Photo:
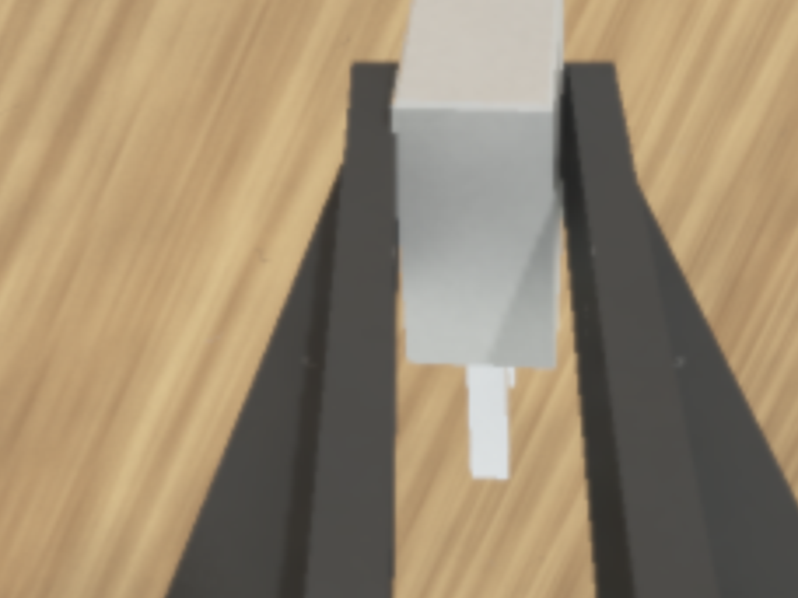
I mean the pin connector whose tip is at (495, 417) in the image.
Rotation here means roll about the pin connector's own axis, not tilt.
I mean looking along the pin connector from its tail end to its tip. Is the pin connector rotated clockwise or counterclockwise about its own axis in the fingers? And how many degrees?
clockwise, 5.8°
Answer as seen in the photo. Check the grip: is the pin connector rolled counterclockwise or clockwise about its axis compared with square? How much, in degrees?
clockwise, 5.8°
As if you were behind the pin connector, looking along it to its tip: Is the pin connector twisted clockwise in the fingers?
yes
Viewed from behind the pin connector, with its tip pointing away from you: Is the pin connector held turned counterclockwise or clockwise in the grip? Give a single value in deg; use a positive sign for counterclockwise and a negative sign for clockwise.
-5.8
